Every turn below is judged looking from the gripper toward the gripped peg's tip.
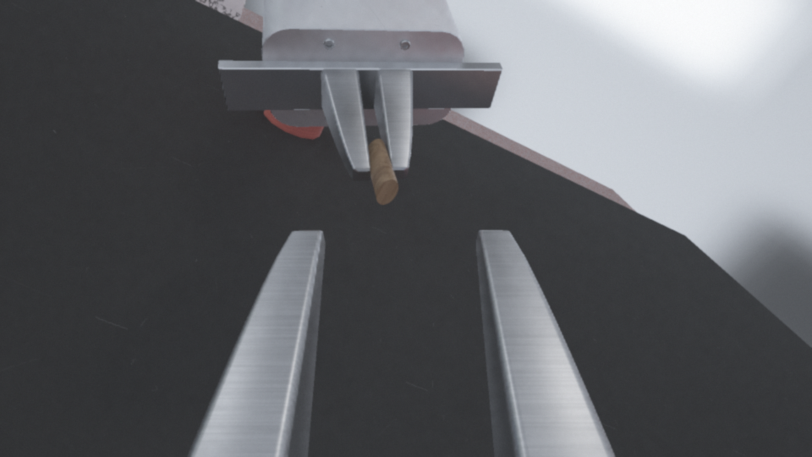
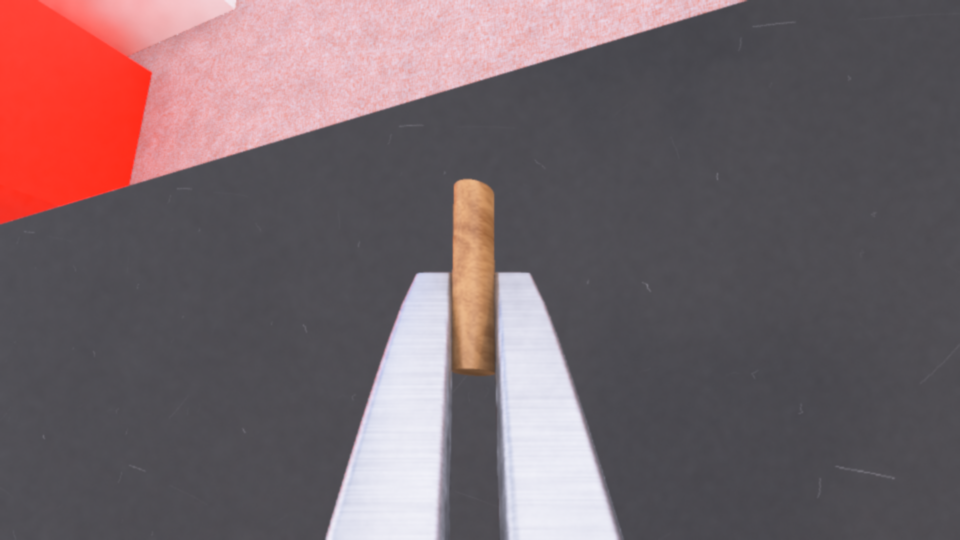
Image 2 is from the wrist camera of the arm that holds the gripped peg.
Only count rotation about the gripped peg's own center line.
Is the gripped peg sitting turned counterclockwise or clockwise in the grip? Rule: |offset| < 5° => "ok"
counterclockwise

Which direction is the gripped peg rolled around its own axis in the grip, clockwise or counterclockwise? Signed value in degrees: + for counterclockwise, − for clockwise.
25.5
